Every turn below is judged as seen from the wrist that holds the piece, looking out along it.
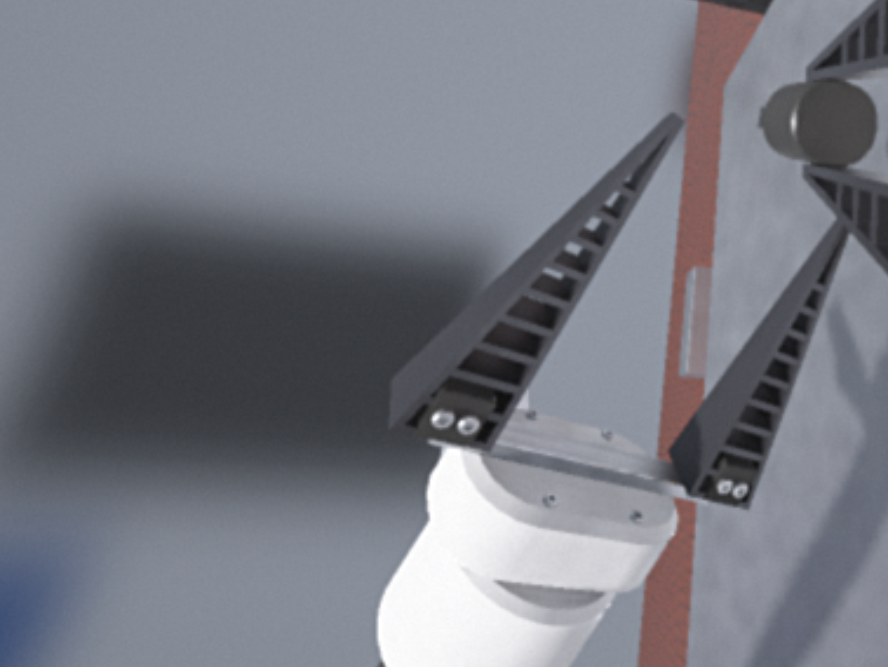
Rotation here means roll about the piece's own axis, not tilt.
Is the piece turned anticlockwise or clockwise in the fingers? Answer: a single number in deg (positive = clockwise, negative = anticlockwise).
8
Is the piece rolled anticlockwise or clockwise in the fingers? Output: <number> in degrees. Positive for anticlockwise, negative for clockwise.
-8
